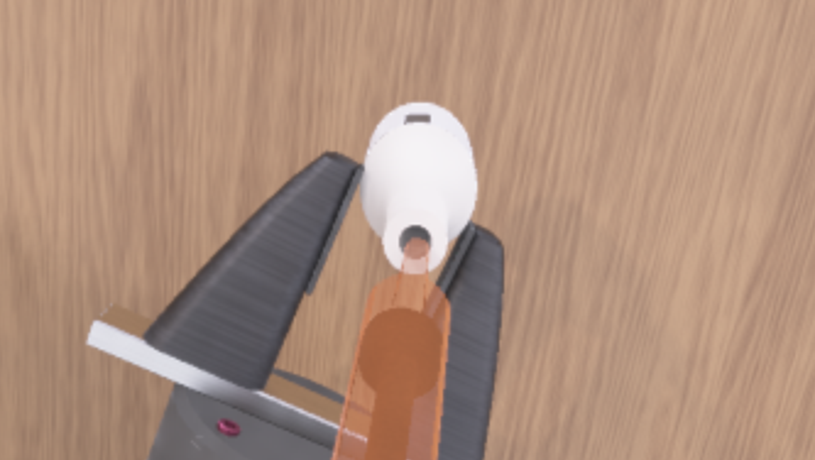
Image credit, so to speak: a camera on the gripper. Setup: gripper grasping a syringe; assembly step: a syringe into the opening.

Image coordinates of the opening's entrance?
[415, 242]
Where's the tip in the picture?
[417, 249]
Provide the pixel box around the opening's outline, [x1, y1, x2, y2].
[398, 224, 432, 259]
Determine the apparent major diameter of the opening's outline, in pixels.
34 px
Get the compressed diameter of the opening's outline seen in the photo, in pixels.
33 px
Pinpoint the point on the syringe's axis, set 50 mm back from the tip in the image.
[389, 433]
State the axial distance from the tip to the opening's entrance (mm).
0.6 mm
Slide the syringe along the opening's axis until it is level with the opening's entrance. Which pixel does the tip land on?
[417, 248]
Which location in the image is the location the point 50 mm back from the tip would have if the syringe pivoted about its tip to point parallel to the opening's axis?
[412, 367]
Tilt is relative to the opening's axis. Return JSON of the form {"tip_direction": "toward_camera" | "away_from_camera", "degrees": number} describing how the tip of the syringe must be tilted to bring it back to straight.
{"tip_direction": "away_from_camera", "degrees": 11}
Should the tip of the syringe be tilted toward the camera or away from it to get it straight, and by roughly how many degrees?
Away from the camera, 11°
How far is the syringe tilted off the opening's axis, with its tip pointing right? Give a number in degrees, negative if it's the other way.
3
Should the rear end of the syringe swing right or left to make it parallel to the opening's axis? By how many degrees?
right, 3 deg
